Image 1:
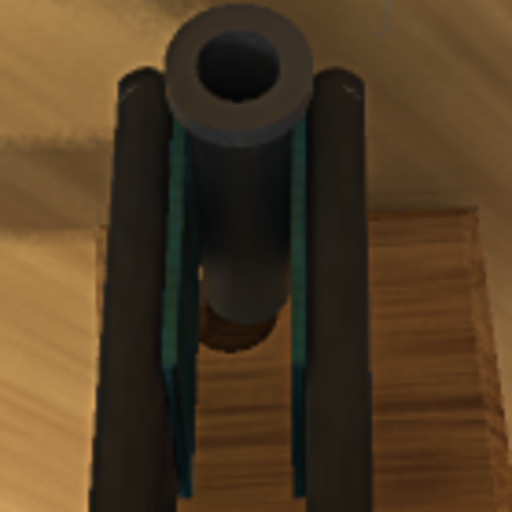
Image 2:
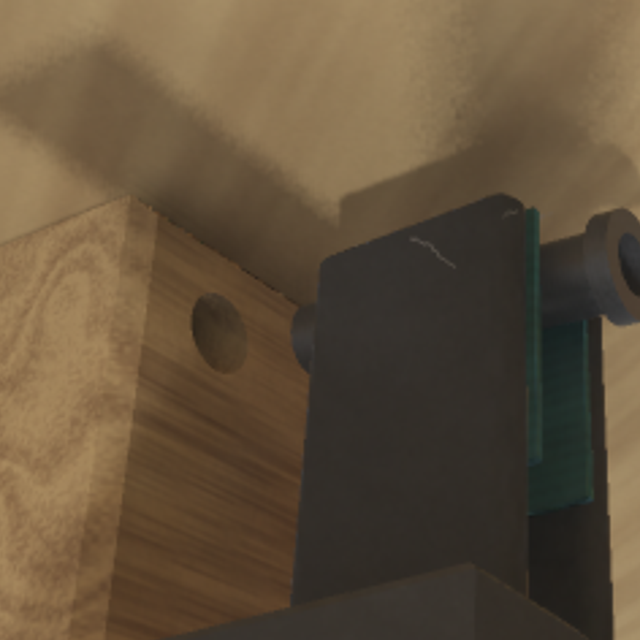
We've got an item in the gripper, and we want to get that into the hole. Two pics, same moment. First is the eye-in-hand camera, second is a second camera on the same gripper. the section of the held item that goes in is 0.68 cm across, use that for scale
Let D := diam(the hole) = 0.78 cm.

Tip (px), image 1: [247, 283]
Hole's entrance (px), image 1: [231, 310]
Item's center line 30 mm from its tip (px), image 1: [239, 80]
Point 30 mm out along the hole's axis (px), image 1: [217, 105]
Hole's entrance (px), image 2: [220, 333]
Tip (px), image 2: [315, 341]
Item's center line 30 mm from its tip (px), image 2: [613, 269]
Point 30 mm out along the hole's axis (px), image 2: [495, 242]
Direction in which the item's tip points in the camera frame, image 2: [-0.85, 0.21, 0.48]
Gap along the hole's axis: 10 mm
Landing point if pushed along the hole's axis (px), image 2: [227, 368]
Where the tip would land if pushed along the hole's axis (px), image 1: [250, 342]

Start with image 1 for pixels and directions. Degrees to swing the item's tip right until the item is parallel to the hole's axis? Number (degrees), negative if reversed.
0

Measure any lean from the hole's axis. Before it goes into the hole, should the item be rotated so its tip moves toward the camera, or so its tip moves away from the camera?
It should be rotated so its tip moves toward the camera.

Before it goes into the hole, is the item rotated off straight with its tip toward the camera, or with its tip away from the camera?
It's rotated with its tip away from the camera.

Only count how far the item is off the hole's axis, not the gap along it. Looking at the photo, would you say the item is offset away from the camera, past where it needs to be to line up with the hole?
No

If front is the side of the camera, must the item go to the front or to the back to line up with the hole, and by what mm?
To the back, 3 mm.

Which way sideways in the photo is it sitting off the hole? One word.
right

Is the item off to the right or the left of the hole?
It's off to the right.

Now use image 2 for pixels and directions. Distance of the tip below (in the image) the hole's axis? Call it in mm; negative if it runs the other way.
3
